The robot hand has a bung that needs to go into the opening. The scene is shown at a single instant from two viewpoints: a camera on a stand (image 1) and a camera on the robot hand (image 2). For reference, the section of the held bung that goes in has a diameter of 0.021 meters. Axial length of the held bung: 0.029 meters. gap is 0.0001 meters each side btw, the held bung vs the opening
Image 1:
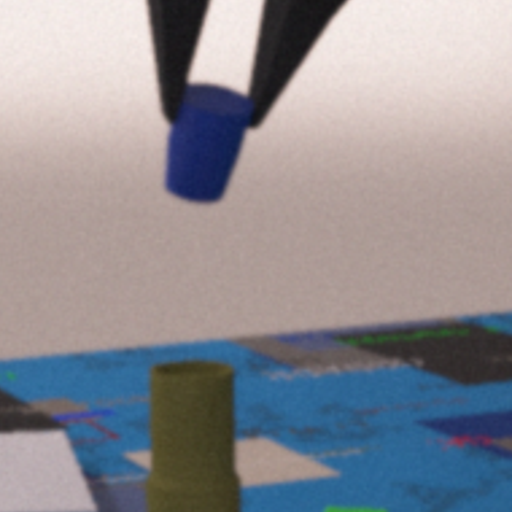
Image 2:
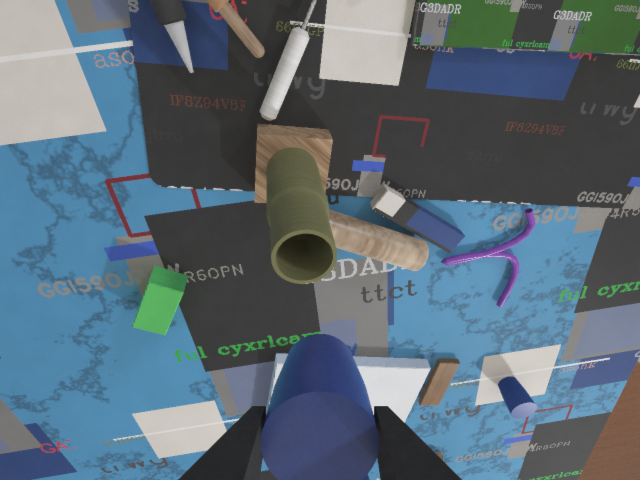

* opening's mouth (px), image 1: [191, 368]
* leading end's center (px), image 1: [193, 189]
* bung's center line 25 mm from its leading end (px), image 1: [211, 109]
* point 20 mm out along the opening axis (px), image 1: [190, 300]
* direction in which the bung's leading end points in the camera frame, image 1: [-0.16, 0.90, 0.40]
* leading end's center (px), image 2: [320, 364]
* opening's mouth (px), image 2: [304, 257]
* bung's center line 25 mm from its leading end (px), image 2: [320, 431]
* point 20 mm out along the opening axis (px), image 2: [309, 293]
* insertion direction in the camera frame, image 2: [-0.11, -0.54, 0.83]
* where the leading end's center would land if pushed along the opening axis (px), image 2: [303, 249]
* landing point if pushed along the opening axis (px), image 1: [196, 371]
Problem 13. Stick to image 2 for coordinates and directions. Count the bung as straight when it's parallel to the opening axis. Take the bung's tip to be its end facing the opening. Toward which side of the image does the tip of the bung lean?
Right
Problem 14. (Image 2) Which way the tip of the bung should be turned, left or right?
It should be turned to the left.
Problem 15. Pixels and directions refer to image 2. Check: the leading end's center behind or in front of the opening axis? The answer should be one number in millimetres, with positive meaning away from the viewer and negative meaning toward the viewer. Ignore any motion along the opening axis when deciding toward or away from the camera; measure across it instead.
-3.7
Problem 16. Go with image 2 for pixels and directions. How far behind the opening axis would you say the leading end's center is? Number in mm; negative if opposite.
-3.7
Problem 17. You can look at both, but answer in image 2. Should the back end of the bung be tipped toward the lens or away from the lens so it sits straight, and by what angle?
Away from the lens, 21°
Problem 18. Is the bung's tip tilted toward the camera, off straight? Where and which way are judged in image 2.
No.
